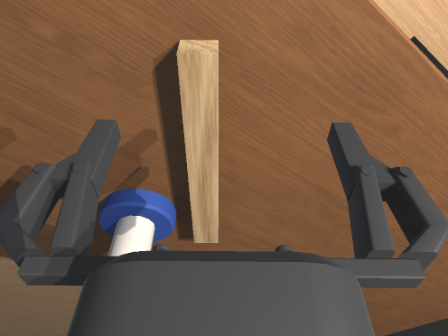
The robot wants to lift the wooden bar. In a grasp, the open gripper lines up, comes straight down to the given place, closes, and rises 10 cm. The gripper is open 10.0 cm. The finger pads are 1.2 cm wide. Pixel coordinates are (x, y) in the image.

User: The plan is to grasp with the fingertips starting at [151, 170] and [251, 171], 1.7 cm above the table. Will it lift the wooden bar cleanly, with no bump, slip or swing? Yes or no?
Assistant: Yes
